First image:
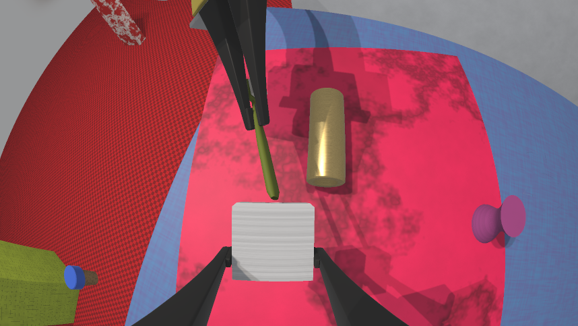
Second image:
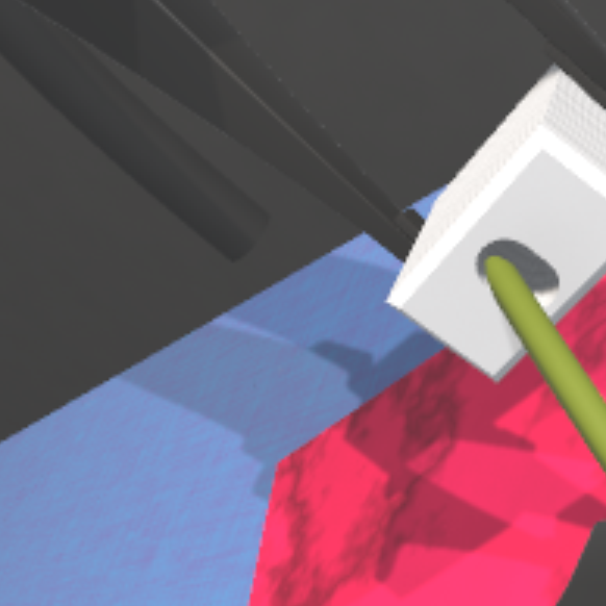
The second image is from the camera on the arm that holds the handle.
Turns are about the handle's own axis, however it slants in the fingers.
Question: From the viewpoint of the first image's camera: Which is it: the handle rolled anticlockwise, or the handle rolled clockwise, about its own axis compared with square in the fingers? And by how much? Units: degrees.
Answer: clockwise, 9°
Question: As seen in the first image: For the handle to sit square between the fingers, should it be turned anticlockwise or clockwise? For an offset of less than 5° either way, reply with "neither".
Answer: anticlockwise
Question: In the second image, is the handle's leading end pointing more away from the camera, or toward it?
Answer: away
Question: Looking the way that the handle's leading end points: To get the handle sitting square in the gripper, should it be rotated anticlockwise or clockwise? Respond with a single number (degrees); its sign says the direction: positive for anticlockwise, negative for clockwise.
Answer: -9
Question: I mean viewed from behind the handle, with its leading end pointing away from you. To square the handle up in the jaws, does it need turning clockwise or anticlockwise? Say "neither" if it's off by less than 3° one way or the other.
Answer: clockwise
